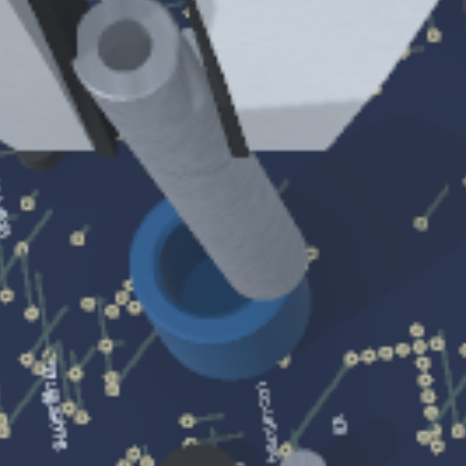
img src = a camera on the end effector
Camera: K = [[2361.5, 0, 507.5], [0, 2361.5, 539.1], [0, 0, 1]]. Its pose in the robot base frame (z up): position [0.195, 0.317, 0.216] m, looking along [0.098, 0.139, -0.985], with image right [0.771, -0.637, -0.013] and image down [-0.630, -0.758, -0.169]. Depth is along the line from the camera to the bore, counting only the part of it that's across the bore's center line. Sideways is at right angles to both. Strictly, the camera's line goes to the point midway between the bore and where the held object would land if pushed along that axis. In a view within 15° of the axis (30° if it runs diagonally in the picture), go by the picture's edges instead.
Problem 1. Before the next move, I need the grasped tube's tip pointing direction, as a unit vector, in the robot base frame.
[0.06, -0.05, -1.00]
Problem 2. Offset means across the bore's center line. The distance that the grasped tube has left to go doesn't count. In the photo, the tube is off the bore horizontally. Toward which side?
The right side
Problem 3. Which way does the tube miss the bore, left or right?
right
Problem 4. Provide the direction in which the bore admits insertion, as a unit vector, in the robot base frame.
[0.00, 0.00, -1.00]
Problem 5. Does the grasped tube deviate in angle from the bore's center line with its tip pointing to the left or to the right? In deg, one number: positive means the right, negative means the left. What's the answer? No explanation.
4
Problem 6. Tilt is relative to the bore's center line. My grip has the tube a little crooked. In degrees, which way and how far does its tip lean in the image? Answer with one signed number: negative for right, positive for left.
-4°
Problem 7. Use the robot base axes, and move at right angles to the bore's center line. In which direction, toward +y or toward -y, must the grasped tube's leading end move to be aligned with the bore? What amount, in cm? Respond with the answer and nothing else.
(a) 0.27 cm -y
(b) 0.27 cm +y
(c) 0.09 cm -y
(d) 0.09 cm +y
b
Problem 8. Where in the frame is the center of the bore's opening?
[211, 261]
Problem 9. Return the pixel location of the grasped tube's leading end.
[265, 258]
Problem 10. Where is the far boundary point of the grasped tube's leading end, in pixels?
[249, 221]
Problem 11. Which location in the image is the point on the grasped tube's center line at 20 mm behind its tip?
[212, 178]
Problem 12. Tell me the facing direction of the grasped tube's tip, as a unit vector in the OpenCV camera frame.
[0.09, 0.17, 0.98]
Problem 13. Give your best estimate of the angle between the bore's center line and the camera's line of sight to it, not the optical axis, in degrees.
18
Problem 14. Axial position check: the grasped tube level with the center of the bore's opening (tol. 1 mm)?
yes
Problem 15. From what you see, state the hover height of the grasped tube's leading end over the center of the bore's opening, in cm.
0.04
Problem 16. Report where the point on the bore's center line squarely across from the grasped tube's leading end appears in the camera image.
[211, 259]
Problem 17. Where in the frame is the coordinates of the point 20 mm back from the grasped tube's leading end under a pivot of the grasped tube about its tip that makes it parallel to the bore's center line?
[233, 177]
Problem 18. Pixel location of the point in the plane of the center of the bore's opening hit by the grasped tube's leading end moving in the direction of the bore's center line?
[266, 260]
